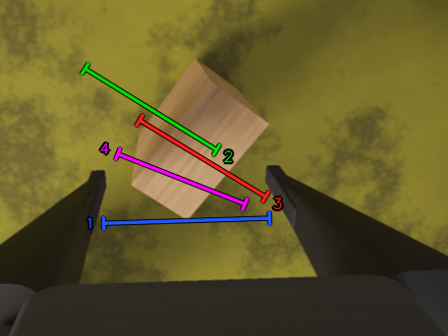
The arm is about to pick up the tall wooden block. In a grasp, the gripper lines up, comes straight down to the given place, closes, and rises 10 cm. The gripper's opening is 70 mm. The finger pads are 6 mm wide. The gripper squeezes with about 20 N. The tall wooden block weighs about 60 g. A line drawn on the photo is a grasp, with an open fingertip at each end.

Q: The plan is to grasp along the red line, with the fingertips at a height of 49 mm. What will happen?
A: It's held firmly, and lifts cleanly.
